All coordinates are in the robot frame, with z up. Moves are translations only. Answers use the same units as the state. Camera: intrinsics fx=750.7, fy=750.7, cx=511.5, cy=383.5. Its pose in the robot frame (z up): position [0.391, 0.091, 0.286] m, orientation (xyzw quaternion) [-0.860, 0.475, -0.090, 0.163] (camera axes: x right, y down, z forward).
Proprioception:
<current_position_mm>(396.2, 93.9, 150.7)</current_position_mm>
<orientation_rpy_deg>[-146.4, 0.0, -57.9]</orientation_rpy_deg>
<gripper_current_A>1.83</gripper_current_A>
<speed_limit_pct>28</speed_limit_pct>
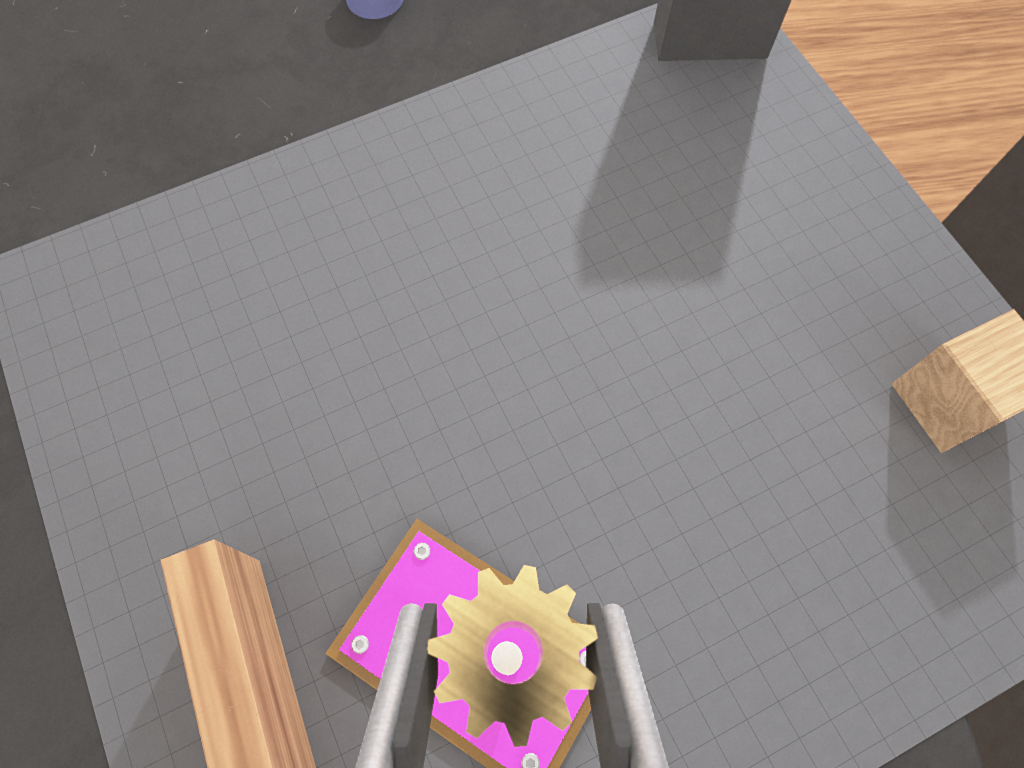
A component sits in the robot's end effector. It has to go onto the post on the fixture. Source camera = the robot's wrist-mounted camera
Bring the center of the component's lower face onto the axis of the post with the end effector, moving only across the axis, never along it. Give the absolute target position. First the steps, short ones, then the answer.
Now at (396.2, 93.9, 150.7)
Move by (0.5, 2.2, 0.0)
x: 396.2 + 0.5 = 396.7
y: 93.9 + 2.2 = 96.1
z: 150.7 + 0.0 = 150.7
So: (396.7, 96.1, 150.7)
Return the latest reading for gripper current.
1.83 A
